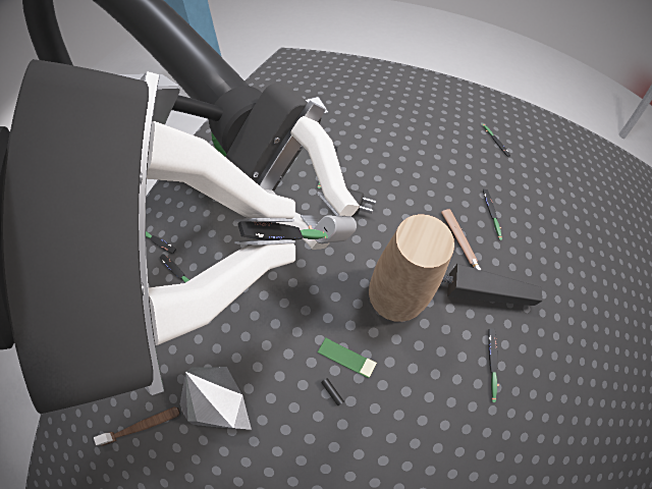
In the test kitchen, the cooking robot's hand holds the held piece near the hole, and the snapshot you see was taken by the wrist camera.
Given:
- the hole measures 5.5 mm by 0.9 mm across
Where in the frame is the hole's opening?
(325, 229)
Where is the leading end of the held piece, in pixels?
(326, 235)
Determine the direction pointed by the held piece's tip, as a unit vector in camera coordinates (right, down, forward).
[0.48, 0.02, 0.88]
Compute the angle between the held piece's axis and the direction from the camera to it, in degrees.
31°
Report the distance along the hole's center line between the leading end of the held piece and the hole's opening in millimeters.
0 mm
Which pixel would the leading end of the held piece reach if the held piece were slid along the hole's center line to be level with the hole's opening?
(327, 235)
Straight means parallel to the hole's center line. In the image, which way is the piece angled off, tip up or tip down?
Tip down
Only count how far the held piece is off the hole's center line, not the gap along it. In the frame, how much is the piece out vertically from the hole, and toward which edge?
4 mm, toward the bottom edge
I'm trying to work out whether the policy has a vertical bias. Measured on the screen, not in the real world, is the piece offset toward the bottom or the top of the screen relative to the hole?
Bottom
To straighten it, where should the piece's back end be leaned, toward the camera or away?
It should be leaned away from the camera.
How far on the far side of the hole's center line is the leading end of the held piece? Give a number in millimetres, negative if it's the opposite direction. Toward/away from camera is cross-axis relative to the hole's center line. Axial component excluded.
-1
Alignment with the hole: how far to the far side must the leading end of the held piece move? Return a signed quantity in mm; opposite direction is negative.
1
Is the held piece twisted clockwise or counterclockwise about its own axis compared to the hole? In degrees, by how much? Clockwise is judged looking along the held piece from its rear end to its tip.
Unclear from this view: somewhere between 52° clockwise and 8° clockwise. I'd look again from closer, or from another side.
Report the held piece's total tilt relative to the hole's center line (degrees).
6°
